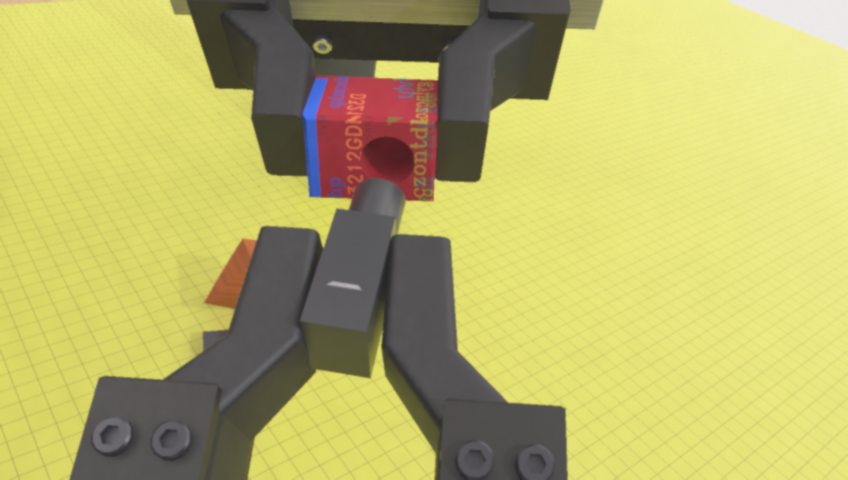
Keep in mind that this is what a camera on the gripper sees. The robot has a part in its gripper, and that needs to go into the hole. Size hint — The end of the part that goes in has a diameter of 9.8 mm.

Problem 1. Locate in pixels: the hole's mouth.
(387, 161)
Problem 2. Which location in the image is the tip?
(380, 195)
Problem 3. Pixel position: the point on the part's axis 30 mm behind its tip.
(342, 334)
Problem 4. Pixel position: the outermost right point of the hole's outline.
(414, 164)
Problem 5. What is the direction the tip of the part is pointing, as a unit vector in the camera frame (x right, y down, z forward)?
[0.17, -0.79, 0.59]
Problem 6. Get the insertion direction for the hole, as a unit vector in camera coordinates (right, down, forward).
[0.02, -0.59, 0.81]
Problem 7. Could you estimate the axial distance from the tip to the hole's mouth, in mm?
10.8 mm
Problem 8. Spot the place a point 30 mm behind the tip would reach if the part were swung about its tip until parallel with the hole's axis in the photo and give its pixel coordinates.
(367, 299)
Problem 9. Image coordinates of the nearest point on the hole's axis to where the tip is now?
(383, 189)
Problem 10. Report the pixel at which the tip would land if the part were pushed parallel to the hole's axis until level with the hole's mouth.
(384, 166)
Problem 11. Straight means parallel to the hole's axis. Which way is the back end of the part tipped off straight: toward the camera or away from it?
The back end is tipped away from the camera.
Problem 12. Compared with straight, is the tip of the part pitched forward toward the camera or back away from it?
The tip is pitched forward toward the camera.
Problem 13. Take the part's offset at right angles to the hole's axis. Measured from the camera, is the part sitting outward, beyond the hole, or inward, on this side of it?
Outward
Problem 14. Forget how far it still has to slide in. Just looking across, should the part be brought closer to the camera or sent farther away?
closer
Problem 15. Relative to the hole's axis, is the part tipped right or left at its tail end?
left
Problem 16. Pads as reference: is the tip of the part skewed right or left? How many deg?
right, 6 degrees
